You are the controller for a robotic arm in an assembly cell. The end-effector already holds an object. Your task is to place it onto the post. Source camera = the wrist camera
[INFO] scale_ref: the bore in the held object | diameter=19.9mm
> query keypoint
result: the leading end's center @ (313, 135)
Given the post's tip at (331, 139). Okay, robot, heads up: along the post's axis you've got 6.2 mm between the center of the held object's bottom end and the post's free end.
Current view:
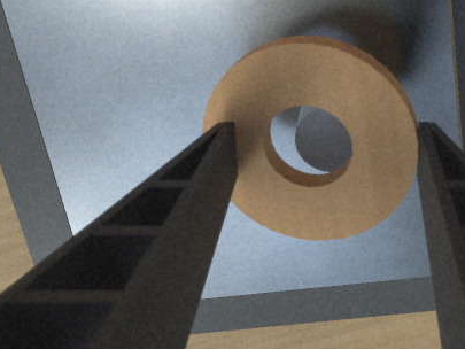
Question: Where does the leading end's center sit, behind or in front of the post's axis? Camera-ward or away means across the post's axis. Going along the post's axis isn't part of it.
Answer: In front
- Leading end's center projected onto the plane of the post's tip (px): (314, 123)

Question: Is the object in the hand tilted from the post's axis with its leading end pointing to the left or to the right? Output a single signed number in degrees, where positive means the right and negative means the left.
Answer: 7.6
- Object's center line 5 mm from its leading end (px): (308, 146)
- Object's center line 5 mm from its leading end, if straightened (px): (311, 146)

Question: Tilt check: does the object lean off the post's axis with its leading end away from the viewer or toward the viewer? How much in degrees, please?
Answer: Toward, 1.2 degrees

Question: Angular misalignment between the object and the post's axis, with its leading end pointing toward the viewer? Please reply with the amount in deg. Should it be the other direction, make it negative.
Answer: 1.2
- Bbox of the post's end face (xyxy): [294, 106, 367, 172]
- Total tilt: 7.7 degrees
